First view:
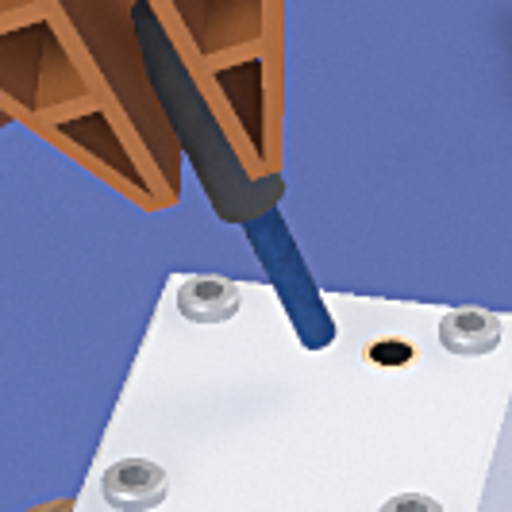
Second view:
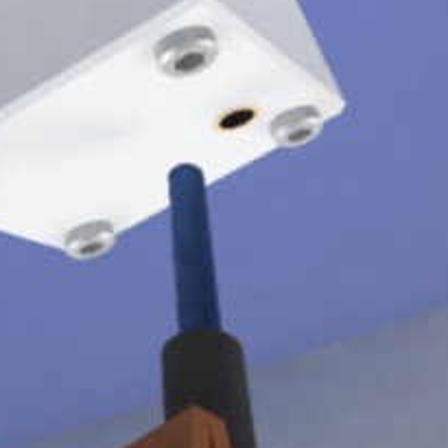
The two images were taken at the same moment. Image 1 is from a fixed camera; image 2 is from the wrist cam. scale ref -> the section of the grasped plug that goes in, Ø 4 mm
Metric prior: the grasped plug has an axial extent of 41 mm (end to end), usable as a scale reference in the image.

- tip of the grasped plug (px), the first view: (321, 341)
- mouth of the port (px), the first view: (391, 353)
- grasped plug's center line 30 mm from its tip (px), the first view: (201, 98)
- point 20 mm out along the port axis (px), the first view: (388, 189)
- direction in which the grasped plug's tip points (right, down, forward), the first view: [0.31, 0.66, 0.68]
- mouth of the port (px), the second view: (237, 118)
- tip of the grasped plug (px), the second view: (185, 171)
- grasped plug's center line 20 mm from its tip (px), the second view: (204, 380)
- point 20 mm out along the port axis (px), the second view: (310, 318)
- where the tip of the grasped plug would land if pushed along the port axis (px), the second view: (172, 127)
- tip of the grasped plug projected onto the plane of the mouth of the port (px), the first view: (322, 379)
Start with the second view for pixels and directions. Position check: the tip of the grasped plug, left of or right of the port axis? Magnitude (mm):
left, 7.3 mm
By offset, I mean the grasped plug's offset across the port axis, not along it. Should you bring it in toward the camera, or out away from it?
Out away from it
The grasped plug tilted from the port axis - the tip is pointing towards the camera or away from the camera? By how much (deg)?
away, 18°
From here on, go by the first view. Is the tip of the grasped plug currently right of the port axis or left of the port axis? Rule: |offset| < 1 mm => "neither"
left
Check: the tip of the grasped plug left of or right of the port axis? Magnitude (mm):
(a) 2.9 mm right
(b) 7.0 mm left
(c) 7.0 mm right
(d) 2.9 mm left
b
